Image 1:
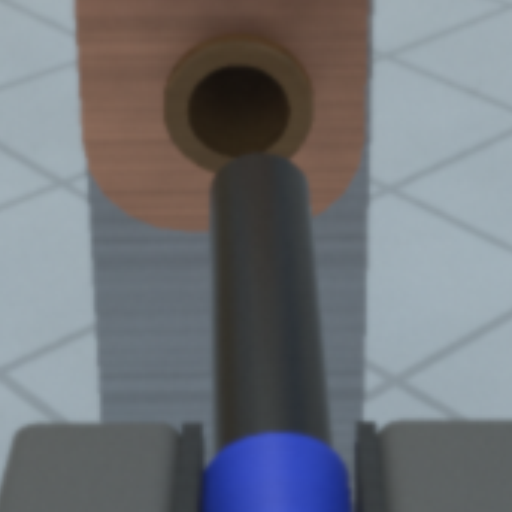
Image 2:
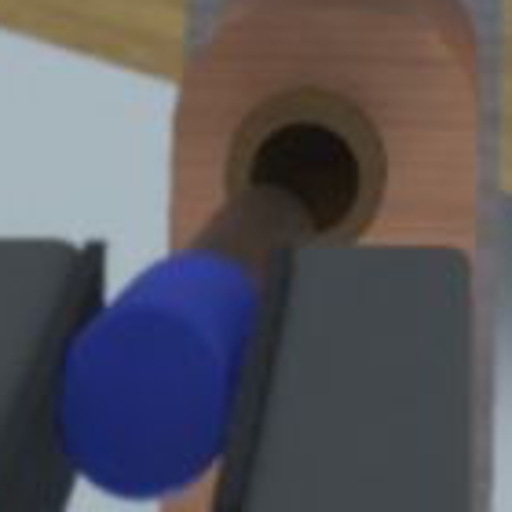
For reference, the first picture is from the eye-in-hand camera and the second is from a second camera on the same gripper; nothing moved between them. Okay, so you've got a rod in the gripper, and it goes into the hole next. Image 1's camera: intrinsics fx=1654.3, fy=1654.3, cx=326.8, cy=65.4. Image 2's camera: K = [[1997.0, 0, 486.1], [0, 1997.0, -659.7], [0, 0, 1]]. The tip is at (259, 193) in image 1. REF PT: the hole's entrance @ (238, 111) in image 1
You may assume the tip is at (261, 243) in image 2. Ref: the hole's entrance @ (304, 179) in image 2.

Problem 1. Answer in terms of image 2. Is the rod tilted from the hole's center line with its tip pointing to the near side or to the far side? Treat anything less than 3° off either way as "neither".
far side

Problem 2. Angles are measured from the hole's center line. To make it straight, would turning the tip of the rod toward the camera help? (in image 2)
Yes

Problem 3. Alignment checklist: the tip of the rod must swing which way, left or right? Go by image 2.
left

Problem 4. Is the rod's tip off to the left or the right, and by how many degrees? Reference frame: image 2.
The right, 4°

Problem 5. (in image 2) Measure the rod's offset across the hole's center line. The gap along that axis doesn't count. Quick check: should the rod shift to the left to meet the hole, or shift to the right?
It should shift to the right.

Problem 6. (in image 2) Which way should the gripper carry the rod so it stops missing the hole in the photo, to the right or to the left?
It should carry it to the right.
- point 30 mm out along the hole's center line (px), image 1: (236, 248)
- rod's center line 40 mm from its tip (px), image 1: (275, 496)
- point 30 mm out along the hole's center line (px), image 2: (272, 290)
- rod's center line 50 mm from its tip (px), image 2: (162, 376)
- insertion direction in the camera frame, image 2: [0.01, 0.09, 1.00]
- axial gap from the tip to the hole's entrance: 18.9 mm
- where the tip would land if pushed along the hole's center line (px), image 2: (282, 177)
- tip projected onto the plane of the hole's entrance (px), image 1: (258, 112)

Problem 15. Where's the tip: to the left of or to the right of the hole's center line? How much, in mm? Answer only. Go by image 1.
right, 2.3 mm

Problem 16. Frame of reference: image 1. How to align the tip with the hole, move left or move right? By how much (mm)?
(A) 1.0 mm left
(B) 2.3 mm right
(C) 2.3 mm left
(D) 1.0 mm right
C
